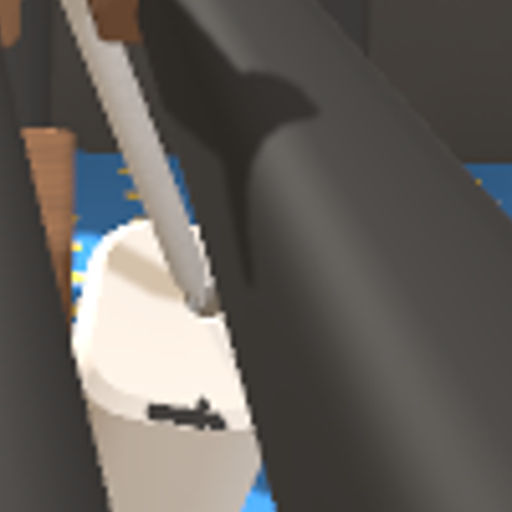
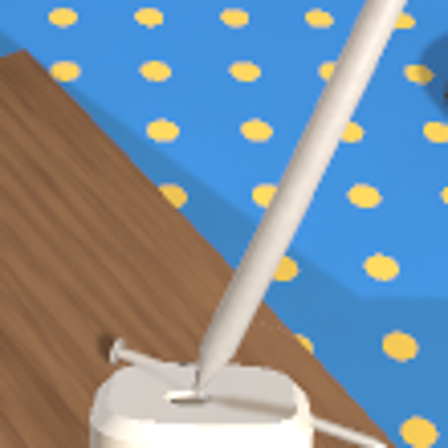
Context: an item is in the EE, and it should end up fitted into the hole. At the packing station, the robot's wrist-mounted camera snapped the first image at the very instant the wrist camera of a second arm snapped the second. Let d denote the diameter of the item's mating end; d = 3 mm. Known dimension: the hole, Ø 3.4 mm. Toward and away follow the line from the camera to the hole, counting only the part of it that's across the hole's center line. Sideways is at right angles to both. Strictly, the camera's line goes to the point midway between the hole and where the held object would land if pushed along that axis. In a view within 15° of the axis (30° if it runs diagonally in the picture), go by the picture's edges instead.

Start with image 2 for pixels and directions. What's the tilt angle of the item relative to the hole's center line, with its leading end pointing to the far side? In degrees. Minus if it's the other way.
5
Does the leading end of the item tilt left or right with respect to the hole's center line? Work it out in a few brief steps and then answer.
Leading end at (195, 392)
30 mm back along its center line: (346, 85)
If it were straight, that would be at (205, 48)
The difference has a component of 140.0 px right
At about 12.02 px/mm, that's 140.0 / 12.02 = 11.6 mm
Its tail end leans asin(11.6 / 30) = 23° that way, so its leading end points left
=> left
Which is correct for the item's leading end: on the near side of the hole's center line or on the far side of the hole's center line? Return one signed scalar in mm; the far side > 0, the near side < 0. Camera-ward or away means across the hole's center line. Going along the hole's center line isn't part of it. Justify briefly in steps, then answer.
Image 2: leading end at (195, 392), hole at (188, 397)
Image 1: leading end at (201, 304), hole at (208, 299)
Let g be the gap along the axis, d the offset away from image 2's camera, and s the offset to the right in image 2
s ≈ 0.5 mm
In image 2 it looks 0.5 mm out along the axis: 0.95 g + 0.3 d = 0.5
In image 1 it looks -0.6 mm out along the axis: 0.55 g - 0.83 d - 0.12 s = -0.6
Solving: g = 0.3 mm, d = 0.8 mm
=> 0.8
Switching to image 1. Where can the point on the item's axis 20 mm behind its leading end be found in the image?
(142, 152)
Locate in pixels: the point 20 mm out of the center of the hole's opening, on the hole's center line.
(248, 164)
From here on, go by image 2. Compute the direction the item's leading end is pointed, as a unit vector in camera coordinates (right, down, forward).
[-0.38, 0.86, 0.34]
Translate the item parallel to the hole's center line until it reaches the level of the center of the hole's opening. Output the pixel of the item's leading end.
(195, 395)
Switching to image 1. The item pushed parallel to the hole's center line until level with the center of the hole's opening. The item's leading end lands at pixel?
(201, 306)
